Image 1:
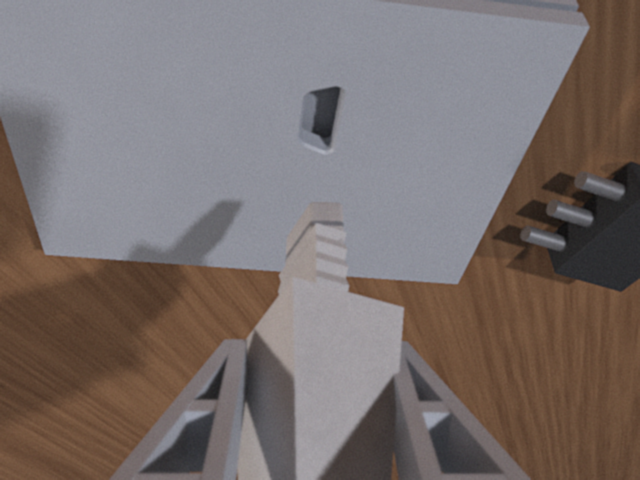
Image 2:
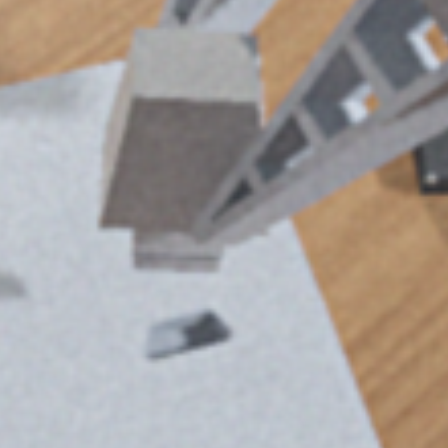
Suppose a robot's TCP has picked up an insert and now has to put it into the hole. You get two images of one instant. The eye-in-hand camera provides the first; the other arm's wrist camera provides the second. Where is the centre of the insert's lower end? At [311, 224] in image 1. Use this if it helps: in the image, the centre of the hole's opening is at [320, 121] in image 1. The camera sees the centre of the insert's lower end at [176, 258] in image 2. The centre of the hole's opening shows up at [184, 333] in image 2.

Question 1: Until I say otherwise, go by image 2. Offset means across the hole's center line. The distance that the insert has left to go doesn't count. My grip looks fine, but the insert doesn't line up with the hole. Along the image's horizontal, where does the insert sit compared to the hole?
To the left of it.
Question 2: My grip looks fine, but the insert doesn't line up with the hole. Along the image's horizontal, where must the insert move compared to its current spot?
To the right of it.
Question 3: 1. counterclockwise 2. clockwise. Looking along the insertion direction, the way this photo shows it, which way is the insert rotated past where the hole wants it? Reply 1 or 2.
2
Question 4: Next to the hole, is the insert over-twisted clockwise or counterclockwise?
clockwise
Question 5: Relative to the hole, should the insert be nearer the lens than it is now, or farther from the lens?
Nearer
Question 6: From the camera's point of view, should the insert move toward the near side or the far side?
Toward the near side.
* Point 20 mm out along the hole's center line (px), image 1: [321, 182]
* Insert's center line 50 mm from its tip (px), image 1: [311, 471]
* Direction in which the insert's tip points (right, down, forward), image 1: [-0.01, -0.77, 0.64]
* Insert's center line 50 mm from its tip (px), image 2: [192, 103]
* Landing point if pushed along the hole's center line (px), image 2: [169, 329]
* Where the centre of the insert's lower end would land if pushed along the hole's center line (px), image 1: [311, 129]
